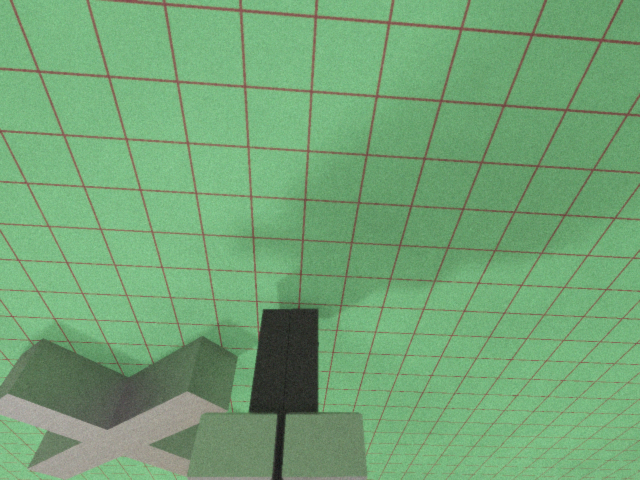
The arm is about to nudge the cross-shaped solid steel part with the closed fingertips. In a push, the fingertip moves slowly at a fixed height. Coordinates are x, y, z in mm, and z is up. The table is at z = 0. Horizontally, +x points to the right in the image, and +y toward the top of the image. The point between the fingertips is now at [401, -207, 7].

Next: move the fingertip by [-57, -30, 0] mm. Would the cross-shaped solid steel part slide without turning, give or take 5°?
No

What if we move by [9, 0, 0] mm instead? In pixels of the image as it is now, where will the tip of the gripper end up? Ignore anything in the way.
[317, 325]
